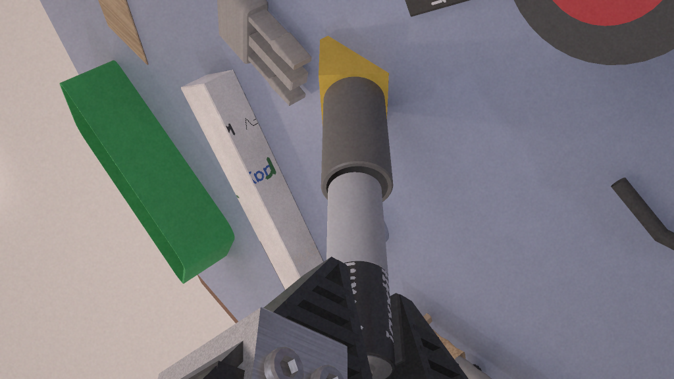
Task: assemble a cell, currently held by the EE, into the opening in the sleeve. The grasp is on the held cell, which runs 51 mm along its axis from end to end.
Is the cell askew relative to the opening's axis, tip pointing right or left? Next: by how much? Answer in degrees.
right, 0.1 degrees
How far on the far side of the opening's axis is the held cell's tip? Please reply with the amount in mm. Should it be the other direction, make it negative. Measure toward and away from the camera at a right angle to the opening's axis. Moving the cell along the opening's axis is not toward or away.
0
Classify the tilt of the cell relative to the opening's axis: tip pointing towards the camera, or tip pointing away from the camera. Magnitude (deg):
away, 2.2 degrees
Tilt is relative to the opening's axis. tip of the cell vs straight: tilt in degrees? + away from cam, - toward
+2.2°
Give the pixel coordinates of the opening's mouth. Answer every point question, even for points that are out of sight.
[357, 187]
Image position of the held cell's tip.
[354, 190]
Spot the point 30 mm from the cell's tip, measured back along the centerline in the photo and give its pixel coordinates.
[357, 285]
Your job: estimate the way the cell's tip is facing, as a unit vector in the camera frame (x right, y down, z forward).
[0.00, -0.72, 0.70]
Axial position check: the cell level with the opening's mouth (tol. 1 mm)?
yes
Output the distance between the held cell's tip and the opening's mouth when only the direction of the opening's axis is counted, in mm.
1 mm
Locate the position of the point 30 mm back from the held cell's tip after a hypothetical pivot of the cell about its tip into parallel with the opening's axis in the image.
[357, 288]
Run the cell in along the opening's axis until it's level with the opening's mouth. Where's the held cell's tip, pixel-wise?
[354, 188]
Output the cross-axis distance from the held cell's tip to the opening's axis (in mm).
1 mm
